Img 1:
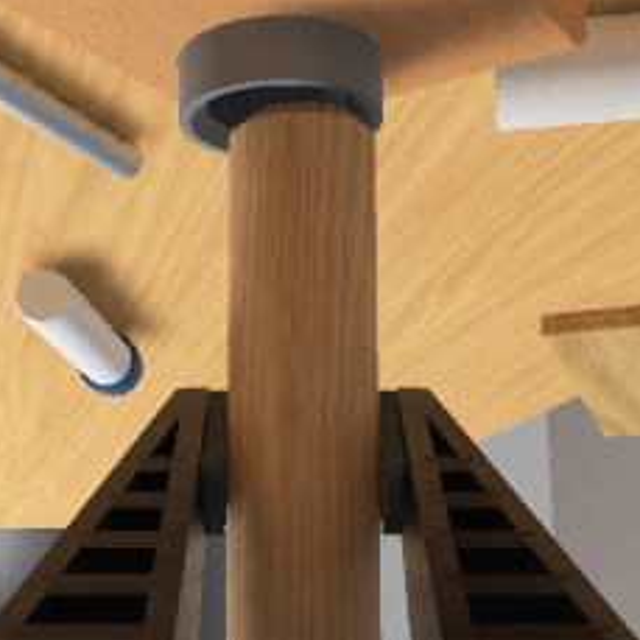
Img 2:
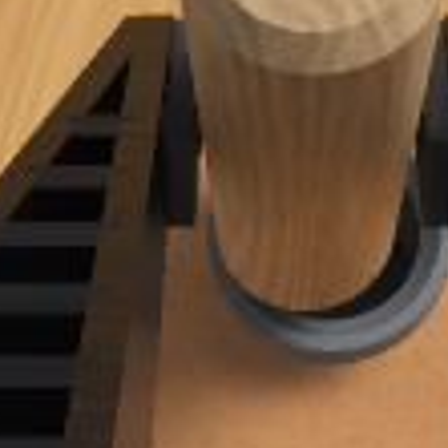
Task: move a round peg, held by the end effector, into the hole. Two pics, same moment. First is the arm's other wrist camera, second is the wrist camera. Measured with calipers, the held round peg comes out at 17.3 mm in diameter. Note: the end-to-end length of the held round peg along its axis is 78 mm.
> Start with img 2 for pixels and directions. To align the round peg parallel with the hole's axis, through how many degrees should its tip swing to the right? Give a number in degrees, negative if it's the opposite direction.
+1

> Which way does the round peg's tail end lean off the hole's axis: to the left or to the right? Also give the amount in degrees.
1° right

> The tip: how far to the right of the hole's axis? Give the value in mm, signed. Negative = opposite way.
-2.5
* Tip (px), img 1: (302, 124)
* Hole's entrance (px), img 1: (281, 122)
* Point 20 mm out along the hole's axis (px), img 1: (285, 286)
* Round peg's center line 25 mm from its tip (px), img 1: (302, 330)
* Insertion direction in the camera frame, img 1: [-0.02, -0.99, 0.16]
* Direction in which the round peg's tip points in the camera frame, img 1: [0.00, -0.99, 0.16]
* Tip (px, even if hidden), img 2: (305, 227)
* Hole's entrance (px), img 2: (330, 227)
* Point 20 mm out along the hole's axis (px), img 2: (329, 175)
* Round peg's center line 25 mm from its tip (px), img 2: (307, 160)
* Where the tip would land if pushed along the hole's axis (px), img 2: (305, 228)
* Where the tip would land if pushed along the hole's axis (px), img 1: (302, 122)
